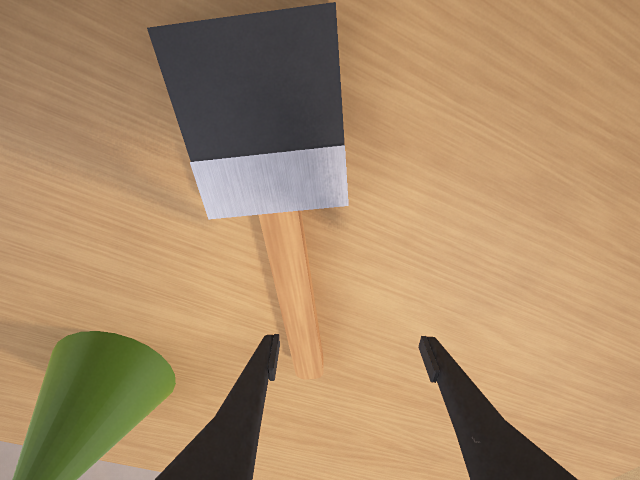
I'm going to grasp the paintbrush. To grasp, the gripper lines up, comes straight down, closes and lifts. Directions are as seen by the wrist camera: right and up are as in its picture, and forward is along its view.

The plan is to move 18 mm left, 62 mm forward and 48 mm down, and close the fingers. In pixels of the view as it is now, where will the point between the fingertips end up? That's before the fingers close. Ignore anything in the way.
(310, 381)

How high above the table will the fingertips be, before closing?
17 mm

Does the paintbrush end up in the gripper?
No.
